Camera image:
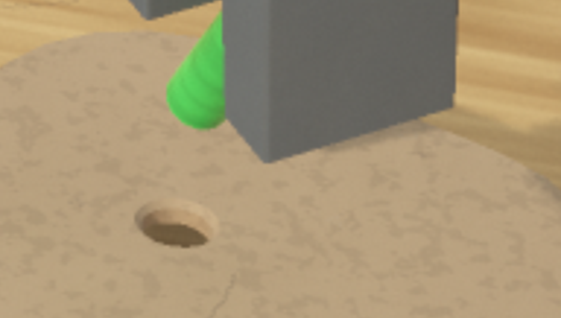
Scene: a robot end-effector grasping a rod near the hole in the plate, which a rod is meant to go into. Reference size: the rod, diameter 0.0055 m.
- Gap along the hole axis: 12 mm
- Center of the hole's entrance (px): (177, 222)
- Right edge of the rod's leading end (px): (230, 107)
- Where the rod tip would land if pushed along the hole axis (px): (181, 219)
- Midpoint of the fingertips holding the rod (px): (277, 39)
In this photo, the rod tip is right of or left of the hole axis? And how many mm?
0 mm
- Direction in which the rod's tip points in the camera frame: [-0.21, 0.46, 0.86]
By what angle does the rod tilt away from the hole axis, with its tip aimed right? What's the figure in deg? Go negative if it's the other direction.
-15
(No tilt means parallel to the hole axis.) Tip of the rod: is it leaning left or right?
Left.
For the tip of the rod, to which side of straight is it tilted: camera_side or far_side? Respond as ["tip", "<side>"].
["tip", "far_side"]
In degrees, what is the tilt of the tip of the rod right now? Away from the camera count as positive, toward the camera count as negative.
+28°
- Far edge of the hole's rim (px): (180, 203)
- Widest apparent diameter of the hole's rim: 72 px
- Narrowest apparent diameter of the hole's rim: 39 px
